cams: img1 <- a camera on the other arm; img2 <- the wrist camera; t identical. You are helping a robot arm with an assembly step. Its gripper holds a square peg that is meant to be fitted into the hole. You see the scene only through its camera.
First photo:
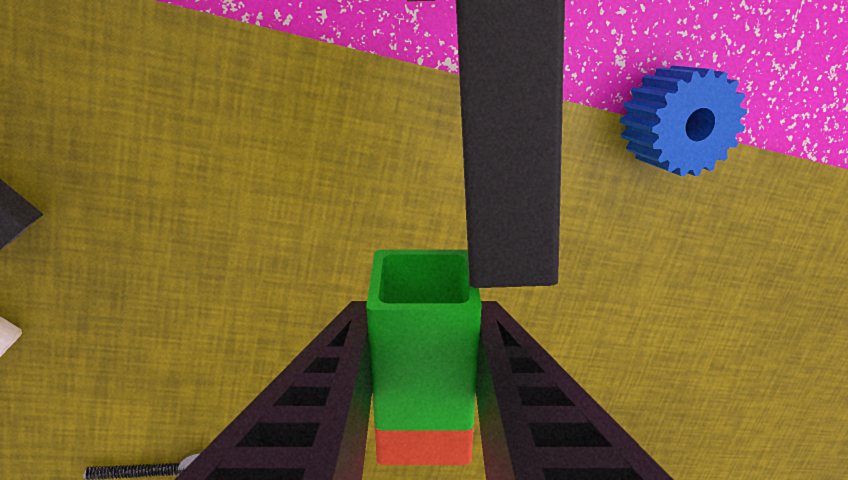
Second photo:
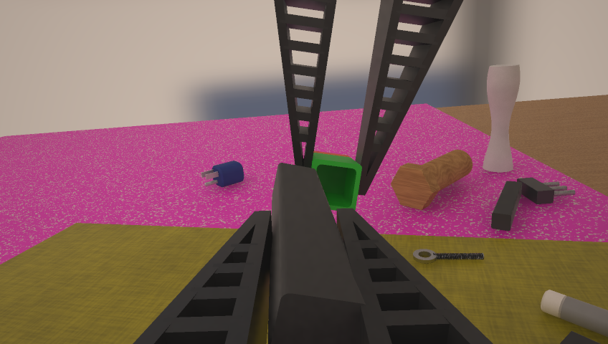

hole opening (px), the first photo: [423, 277]
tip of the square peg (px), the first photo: [510, 266]
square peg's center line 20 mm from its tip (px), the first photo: [509, 152]
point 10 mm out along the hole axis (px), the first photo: [423, 225]
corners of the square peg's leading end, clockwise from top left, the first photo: [468, 250], [547, 247], [559, 285], [469, 288]
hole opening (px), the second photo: [334, 186]
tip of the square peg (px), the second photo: [294, 184]
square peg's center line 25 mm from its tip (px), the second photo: [297, 207]
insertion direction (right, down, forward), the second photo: [-0.01, -0.14, 0.99]
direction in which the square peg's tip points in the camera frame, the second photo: [-0.07, -0.26, 0.96]
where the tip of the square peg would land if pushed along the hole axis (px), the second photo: [294, 183]
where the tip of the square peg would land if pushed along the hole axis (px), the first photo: [510, 273]

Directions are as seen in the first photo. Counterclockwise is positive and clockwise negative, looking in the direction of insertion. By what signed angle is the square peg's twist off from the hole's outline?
-4°

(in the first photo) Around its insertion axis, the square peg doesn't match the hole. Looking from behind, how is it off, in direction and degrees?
Clockwise by 4°

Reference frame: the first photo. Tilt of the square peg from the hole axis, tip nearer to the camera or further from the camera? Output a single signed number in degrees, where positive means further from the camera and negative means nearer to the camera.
-6

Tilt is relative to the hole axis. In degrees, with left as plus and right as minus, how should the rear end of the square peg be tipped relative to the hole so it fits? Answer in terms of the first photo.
-5°

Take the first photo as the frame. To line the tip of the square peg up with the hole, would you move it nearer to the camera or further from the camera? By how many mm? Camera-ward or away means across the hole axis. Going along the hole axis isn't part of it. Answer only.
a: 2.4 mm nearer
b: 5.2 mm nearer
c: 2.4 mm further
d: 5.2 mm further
a

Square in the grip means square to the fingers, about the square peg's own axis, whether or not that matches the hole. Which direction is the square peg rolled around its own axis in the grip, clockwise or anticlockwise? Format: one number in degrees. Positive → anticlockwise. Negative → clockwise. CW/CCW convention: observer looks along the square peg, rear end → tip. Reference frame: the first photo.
-13

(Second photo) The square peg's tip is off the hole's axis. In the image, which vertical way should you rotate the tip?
Down

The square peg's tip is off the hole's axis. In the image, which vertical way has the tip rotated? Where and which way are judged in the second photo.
Up
